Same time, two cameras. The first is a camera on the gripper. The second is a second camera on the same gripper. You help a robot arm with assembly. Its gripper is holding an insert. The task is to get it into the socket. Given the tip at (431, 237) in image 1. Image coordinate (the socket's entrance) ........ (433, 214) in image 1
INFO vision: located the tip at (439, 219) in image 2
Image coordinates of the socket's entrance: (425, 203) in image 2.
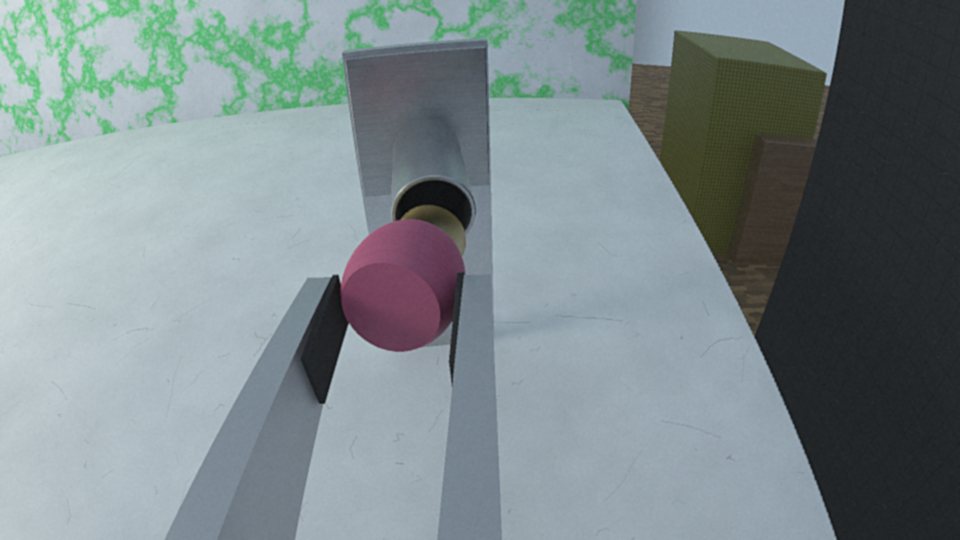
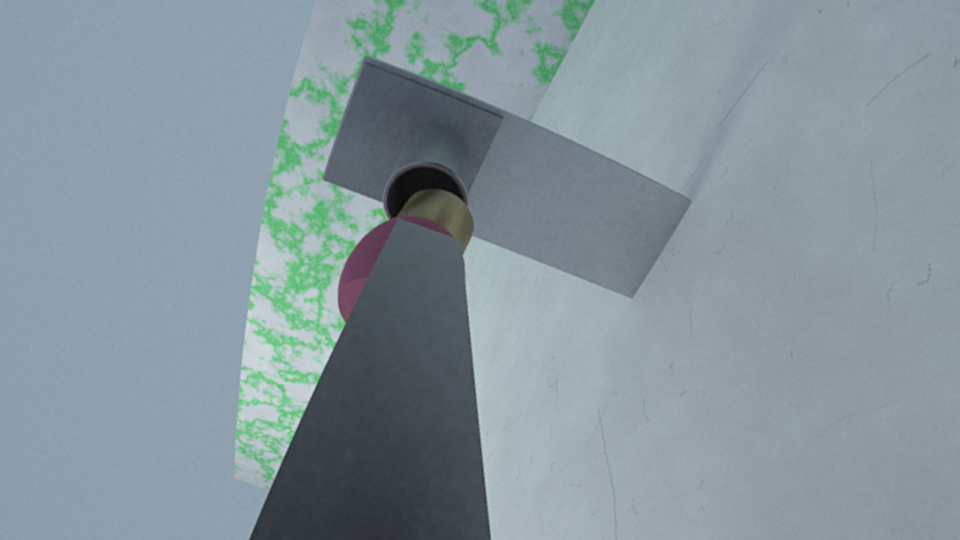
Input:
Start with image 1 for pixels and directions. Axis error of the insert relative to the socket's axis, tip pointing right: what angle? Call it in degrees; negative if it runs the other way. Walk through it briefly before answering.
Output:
Tip at (431, 237)
30 mm back along its center line: (407, 279)
If it were straight, that would be at (437, 294)
The difference has a component of 28.3 px left
At about 3.55 px/mm, that's 28.3 / 3.55 = 8.0 mm
Its back end leans asin(8.0 / 30) = 15° that way, so its tip points right
Answer: +15
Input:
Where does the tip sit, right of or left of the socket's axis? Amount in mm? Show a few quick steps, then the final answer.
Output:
Tip at (431, 237), socket at (433, 214)
Gap along the axis ≈ 5.0 mm
Pushed straight in, it lands at (430, 230)
Its miss has a component of 4.4 px left
Scale that way ≈ 2.98 px/mm
Offset = 4.4 / 2.98 = 1.5 mm
Answer: left, 1.5 mm
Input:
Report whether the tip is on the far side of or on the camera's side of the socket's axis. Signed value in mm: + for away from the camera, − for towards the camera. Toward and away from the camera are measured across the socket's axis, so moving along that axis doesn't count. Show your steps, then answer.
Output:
Image 1: tip at (431, 237), socket at (433, 214)
Image 2: tip at (439, 219), socket at (425, 203)
Let g be the gap along the axis, d the offset away from image 1's camera, and s the offset to the right in image 1
s ≈ -1.5 mm
In image 1 it looks 7.6 mm out along the axis: 0.49 g + 0.87 d + 0.01 s = 7.6
In image 2 it looks 5.7 mm across the axis (right is positive): 0.99 d + 0.14 s = 5.7
Solving: g = 4.9 mm, d = 6.0 mm
Answer: +6.0
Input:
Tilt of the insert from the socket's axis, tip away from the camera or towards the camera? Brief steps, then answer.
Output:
Tip at (431, 237)
30 mm back along its center line: (407, 279)
If it were straight, that would be at (437, 294)
The difference has a component of 14.9 px towards the camera
At about 2.83 px/mm, that's 14.9 / 2.83 = 5.3 mm
Its back end leans asin(5.3 / 30) = 10° that way, so its tip points away from the camera
Answer: away
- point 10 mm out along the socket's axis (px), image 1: (435, 229)
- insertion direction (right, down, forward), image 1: [-0.14, -0.58, 0.80]
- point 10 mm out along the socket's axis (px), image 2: (422, 214)
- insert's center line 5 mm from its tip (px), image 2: (434, 227)
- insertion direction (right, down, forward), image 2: [-0.02, -0.48, 0.88]
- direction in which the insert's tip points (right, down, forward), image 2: [0.25, -0.61, 0.75]
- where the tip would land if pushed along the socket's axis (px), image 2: (440, 213)
